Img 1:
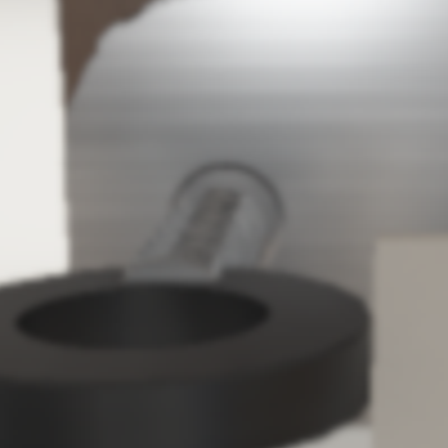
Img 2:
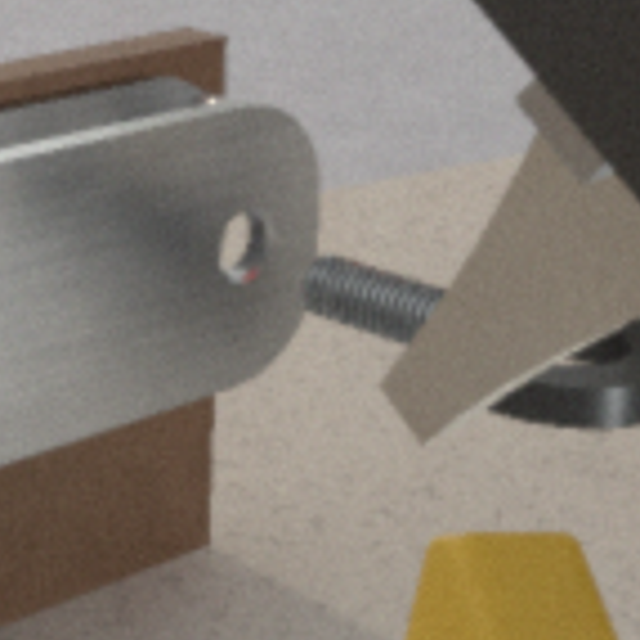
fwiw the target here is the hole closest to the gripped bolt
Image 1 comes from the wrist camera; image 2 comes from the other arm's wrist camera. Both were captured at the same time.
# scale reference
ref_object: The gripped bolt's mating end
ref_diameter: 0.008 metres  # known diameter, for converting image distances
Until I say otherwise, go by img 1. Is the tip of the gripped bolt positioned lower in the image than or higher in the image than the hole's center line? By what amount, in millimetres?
Higher, 1.4 mm
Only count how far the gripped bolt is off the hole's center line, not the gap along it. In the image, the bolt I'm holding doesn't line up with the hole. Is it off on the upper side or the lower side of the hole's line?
upper
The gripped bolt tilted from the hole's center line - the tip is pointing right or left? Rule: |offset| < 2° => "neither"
Right
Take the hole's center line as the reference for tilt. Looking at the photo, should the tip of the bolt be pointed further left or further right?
It should be pointed further left.
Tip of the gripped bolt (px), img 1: (218, 236)
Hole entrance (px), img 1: (226, 221)
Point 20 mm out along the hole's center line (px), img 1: (214, 277)
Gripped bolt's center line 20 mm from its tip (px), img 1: (178, 301)
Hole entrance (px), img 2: (246, 246)
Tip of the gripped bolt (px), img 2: (320, 283)
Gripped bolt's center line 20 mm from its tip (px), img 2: (461, 328)
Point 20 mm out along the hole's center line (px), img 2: (368, 290)
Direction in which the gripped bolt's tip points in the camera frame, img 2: [-0.63, -0.20, 0.75]
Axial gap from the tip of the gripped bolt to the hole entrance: 12.5 mm
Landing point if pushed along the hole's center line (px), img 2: (246, 256)
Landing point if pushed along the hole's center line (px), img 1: (225, 205)
